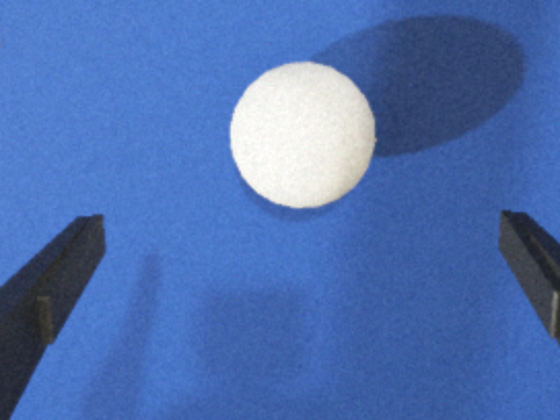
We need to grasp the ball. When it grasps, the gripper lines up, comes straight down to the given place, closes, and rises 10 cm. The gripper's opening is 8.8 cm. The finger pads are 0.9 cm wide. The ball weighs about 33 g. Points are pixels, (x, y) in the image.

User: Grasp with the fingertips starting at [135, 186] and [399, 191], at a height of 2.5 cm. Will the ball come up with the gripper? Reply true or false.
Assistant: false
